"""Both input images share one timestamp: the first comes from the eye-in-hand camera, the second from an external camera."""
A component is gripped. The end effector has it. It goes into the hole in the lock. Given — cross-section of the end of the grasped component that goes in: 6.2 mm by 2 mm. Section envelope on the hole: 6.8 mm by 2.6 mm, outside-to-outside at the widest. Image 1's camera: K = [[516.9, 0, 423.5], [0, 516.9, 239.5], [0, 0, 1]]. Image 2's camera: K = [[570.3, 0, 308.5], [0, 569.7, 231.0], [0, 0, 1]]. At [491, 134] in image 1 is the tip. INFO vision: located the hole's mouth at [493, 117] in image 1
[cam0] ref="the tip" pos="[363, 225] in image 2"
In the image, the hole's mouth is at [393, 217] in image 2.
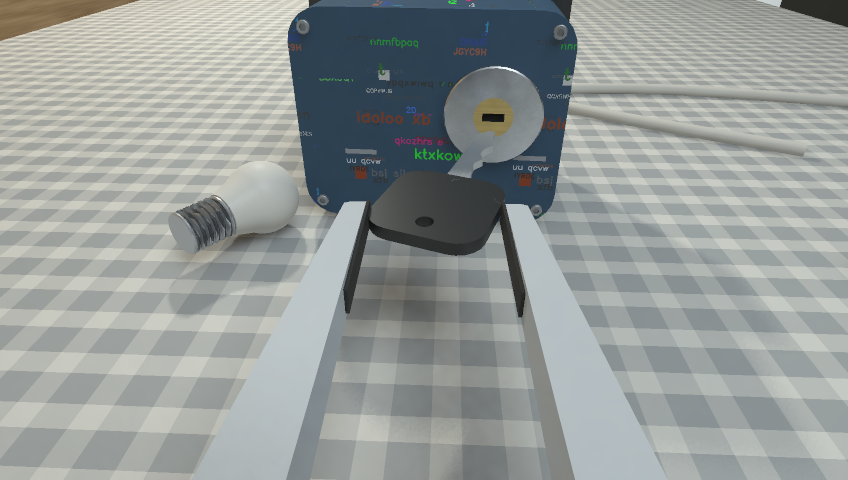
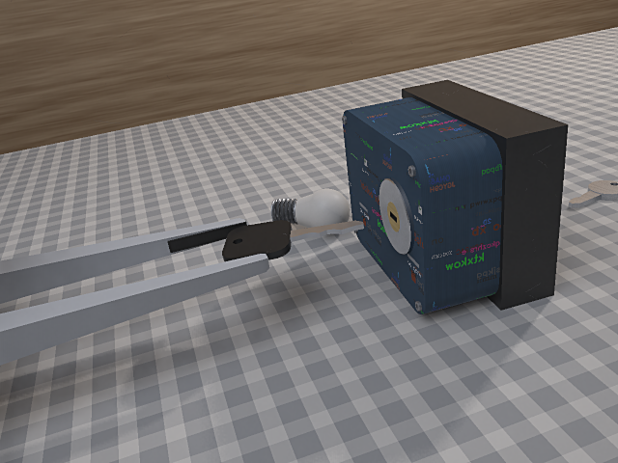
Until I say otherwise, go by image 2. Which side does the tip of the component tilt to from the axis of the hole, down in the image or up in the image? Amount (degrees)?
5° down
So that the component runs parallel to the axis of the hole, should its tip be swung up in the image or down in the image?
up
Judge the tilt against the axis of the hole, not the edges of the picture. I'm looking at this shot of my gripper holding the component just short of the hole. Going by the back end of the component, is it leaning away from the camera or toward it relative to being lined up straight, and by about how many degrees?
Away from the camera, 17°
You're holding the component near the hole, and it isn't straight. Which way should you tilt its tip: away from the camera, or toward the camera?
away
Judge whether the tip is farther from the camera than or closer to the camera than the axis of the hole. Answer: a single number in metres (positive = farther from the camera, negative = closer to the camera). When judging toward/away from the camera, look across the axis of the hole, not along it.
0.0008
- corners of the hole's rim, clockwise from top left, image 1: [482, 113], [504, 114], [504, 122], [481, 121]
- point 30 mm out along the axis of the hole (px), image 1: [495, 157]
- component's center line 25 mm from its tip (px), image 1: [463, 174]
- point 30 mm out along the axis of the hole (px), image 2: [320, 234]
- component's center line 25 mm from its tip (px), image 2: [300, 234]
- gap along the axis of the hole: 0.0123 m
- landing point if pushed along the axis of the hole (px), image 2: [393, 218]
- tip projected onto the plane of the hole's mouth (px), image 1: [491, 120]
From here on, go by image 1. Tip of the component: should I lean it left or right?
Left.
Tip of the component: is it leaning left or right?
Right.
